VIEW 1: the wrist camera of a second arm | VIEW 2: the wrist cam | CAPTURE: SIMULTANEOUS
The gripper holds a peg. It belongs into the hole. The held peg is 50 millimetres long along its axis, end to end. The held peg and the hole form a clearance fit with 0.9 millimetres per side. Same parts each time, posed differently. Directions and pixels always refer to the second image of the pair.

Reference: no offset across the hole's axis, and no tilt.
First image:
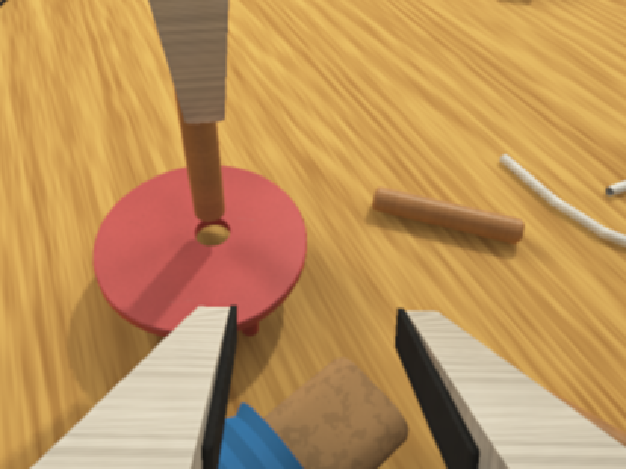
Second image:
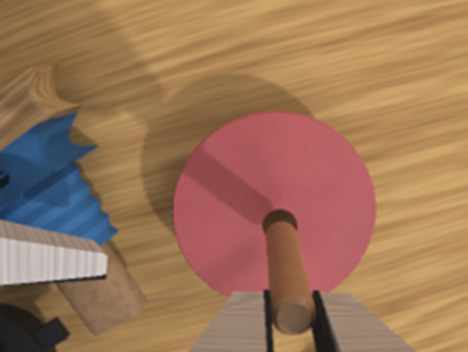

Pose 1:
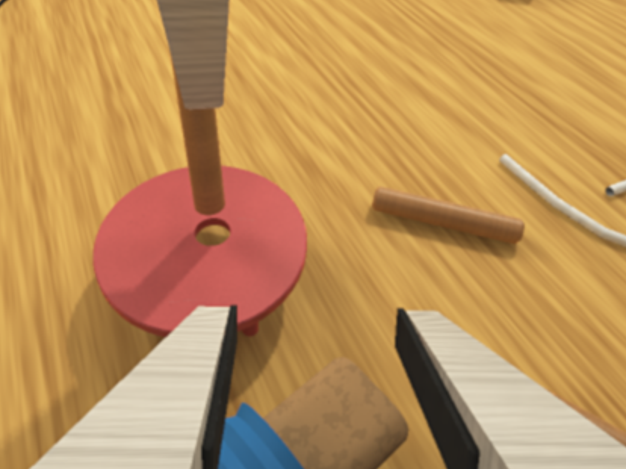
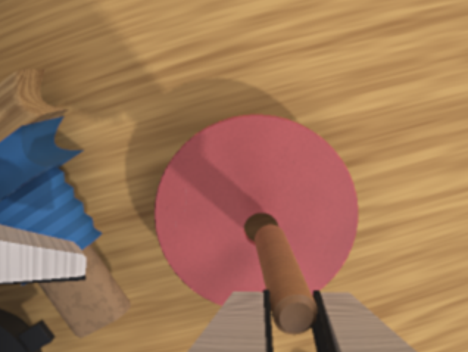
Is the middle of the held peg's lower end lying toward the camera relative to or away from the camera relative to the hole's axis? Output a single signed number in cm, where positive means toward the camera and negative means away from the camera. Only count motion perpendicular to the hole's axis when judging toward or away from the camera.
-0.03
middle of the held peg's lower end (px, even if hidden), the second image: [269, 238]
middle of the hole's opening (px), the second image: [261, 229]
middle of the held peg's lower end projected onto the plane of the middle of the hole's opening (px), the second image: [269, 230]

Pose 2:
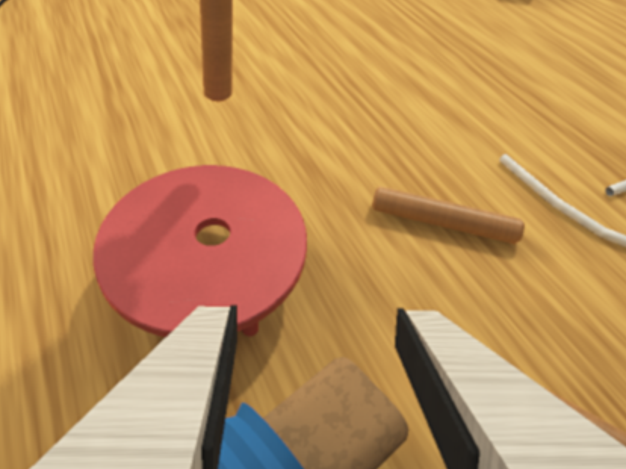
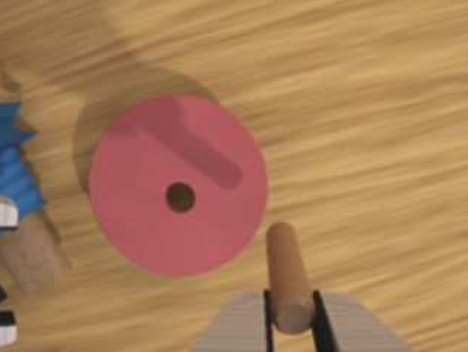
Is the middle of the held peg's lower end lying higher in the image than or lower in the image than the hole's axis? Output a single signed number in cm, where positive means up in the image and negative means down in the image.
-0.58
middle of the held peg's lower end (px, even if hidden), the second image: [281, 235]
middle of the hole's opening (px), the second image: [179, 197]
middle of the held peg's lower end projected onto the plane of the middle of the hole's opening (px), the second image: [279, 215]
